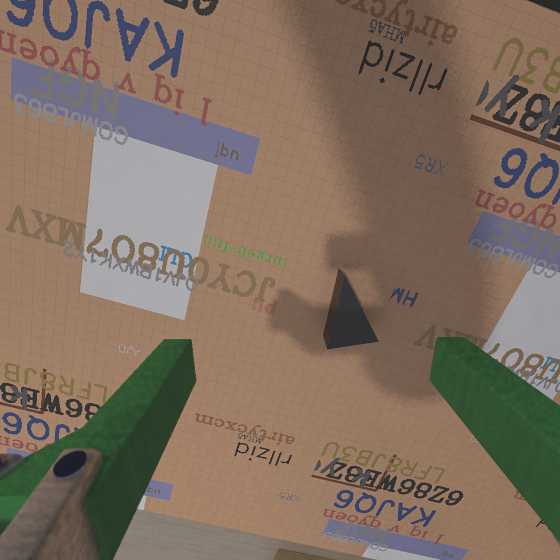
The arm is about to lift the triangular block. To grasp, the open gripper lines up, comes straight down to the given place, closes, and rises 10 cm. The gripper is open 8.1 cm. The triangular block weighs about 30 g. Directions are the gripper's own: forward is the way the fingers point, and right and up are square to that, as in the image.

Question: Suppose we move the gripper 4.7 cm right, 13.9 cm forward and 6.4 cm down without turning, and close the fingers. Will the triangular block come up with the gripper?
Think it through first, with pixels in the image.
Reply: Open fingertips: (301, 334) and (393, 333)
Their height above the table: 1.2 cm
Way in: clear.
The fingers overlap it by 1.3 cm from their tips.
Width at the pads: 4.2 cm
Once gripped, the pads press on it head-on.
Weight: about 30 g
Center of mass: (346, 317), 1.7 cm horizontally from the middle of where it's gripped
The pads can hold that.
Answer: Yes
